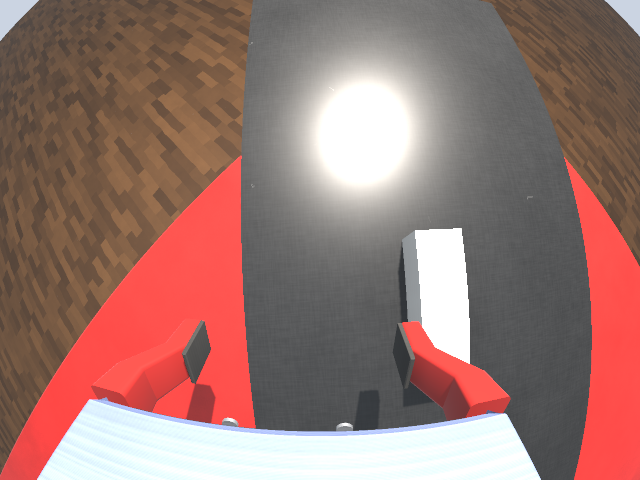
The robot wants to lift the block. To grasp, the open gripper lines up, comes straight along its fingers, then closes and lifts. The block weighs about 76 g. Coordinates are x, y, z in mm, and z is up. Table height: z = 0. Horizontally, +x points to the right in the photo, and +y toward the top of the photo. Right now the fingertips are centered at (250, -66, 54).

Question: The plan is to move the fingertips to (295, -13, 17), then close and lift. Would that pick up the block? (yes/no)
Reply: no

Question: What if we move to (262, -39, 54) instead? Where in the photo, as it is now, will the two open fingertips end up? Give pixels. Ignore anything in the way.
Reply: (231, 281) and (417, 281)

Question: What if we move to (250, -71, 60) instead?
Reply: (204, 345) and (397, 349)
